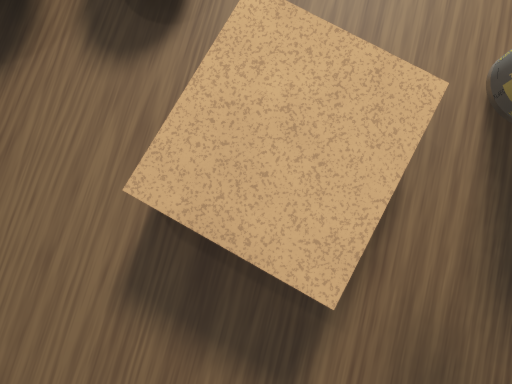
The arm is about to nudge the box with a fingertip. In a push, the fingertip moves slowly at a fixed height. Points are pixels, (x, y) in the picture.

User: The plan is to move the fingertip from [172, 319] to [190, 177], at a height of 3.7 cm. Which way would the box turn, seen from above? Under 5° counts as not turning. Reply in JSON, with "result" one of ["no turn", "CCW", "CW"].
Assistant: {"result": "CW"}
